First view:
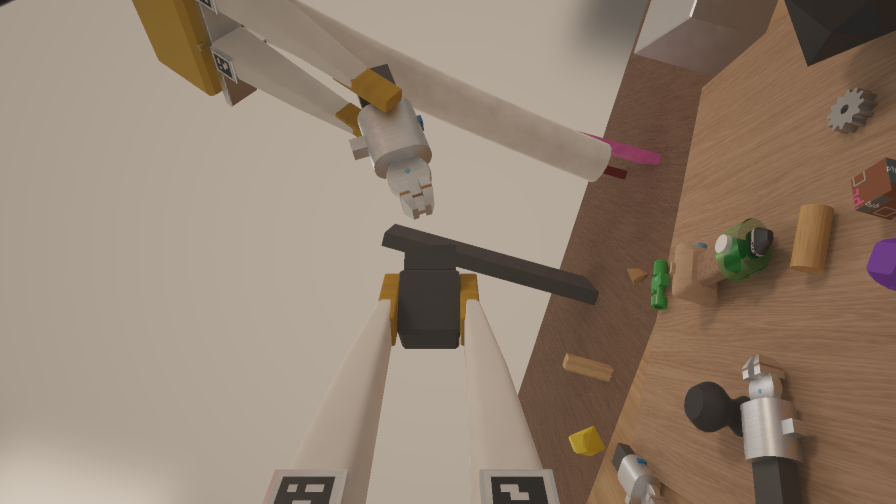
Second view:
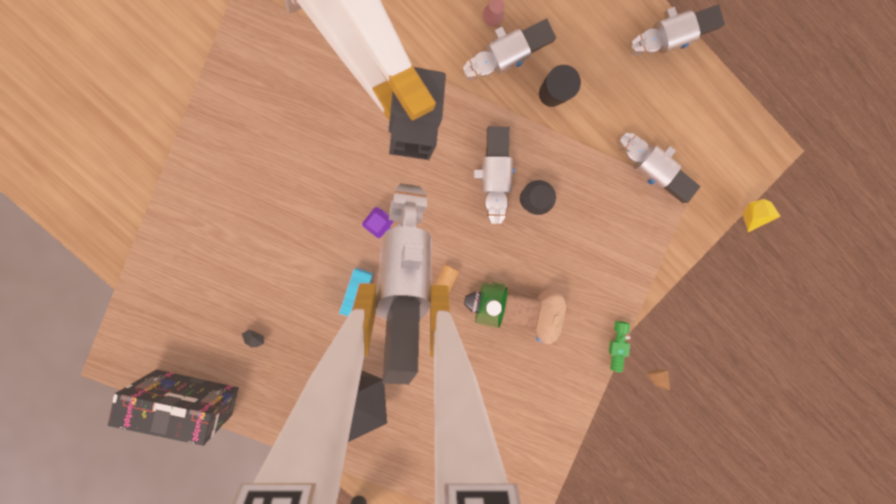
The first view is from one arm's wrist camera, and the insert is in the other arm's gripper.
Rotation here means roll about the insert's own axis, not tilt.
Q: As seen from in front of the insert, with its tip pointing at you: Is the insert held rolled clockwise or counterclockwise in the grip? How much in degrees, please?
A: 11° counterclockwise
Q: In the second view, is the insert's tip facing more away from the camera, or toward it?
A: away
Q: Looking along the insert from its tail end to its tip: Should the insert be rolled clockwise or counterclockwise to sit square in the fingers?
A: counterclockwise
